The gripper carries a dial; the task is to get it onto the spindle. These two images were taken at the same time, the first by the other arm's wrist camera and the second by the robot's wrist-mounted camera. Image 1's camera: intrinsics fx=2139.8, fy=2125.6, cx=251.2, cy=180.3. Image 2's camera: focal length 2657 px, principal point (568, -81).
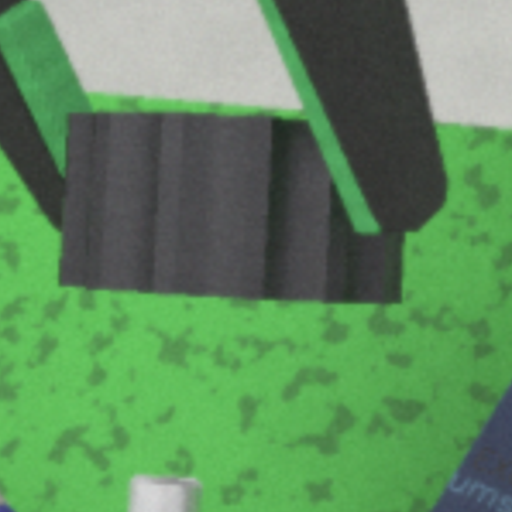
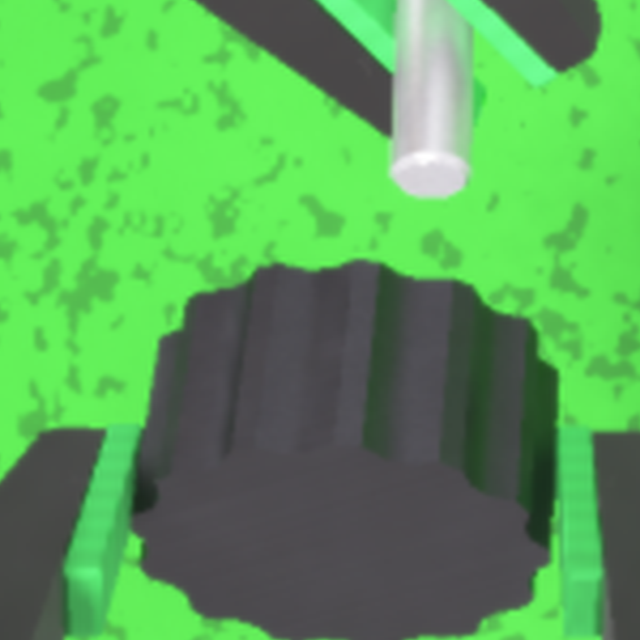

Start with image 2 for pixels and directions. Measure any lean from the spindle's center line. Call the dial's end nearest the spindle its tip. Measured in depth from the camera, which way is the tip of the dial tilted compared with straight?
Away from the camera

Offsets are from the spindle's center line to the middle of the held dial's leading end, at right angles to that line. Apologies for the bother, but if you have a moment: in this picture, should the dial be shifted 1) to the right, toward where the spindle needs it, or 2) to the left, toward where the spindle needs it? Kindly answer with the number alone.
1

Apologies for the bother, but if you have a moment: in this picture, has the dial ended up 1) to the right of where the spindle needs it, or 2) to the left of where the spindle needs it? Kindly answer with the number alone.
2

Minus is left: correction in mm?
4.8 mm

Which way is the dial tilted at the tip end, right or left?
Right

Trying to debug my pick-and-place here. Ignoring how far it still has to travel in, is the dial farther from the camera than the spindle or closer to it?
Farther

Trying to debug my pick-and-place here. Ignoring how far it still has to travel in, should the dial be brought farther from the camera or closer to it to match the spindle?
Closer
